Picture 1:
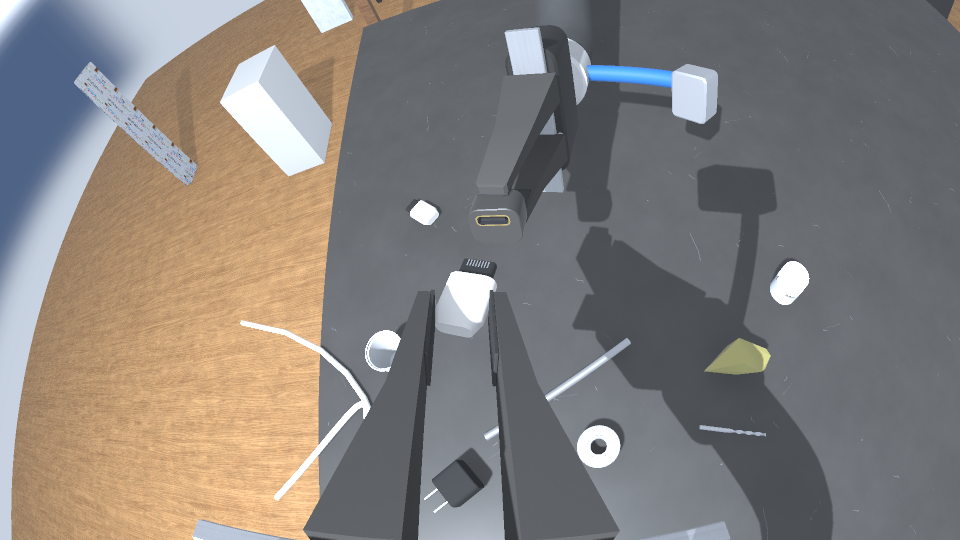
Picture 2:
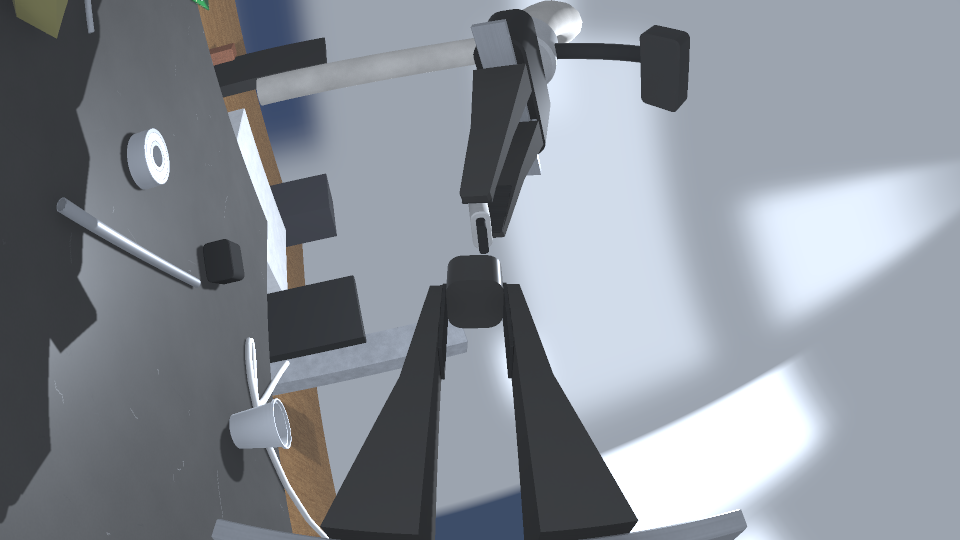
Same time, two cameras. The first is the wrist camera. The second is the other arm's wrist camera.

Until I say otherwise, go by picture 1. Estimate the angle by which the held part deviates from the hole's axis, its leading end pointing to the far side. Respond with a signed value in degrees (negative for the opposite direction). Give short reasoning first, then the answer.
Leading end at (480, 263)
30 mm back along its center line: (458, 319)
If it were straight, that would be at (464, 317)
The difference has a component of 3.5 px to the far side
At about 1.4 px/mm, that's 3.5 / 1.4 = 2.5 mm
Its back end leans asin(2.5 / 30) = 5° that way, so its leading end points to the near side
Answer: -5
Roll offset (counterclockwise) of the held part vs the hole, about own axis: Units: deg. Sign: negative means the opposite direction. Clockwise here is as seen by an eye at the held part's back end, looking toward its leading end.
-5
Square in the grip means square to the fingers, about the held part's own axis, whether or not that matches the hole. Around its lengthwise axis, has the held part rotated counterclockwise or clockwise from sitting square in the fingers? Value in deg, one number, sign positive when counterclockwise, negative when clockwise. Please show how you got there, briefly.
Across its leading end, its midline runs from (464, 261) to (497, 265)
Square in the fingers, that would run from (463, 258) to (497, 267)
So it's rolled about 11° counterclockwise
Answer: 11
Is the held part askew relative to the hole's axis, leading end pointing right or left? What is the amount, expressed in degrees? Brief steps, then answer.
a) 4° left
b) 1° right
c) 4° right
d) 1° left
Leading end at (480, 263)
30 mm back along its center line: (458, 319)
If it were straight, that would be at (464, 317)
The difference has a component of 5.9 px left
At about 2.52 px/mm, that's 5.9 / 2.52 = 2.3 mm
Its back end leans asin(2.3 / 30) = 4° that way, so its leading end points right
Answer: c
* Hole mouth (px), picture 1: (492, 220)
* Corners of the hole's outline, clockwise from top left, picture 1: (476, 217), (507, 216), (509, 224), (478, 224)
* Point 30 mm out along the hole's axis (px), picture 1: (479, 265)
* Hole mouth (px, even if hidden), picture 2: (484, 279)
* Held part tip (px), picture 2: (483, 240)
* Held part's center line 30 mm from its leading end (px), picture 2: (479, 213)
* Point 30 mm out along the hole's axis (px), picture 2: (482, 239)
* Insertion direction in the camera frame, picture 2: [0.02, 0.62, -0.78]
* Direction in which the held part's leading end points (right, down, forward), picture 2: [0.06, 0.54, -0.84]
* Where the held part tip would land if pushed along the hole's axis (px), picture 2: (484, 279)
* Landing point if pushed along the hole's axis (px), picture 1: (492, 220)
